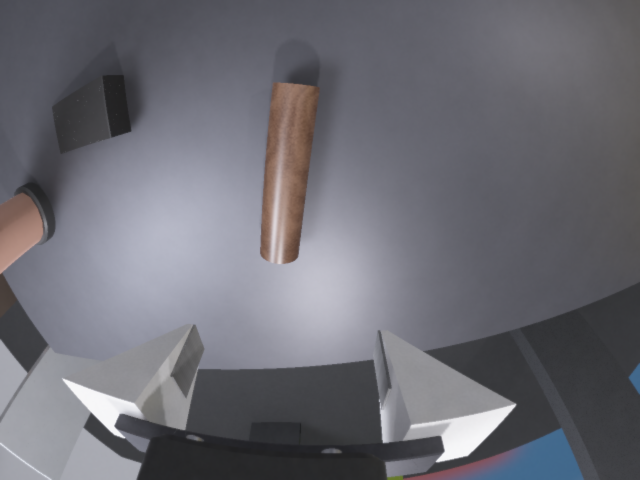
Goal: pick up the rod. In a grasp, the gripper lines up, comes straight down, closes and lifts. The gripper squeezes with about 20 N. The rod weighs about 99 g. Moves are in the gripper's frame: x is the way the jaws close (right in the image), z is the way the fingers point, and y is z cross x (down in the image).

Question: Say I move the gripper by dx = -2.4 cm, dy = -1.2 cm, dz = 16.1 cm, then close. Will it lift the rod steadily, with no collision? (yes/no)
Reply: yes

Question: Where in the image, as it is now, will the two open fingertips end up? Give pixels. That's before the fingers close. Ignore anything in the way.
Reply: [238, 186] and [319, 185]

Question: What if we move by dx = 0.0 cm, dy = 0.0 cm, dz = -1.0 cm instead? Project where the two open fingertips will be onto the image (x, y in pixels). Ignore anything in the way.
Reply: [193, 354] and [378, 362]

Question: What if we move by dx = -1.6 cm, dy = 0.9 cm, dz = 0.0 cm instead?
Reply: [174, 347] and [334, 358]
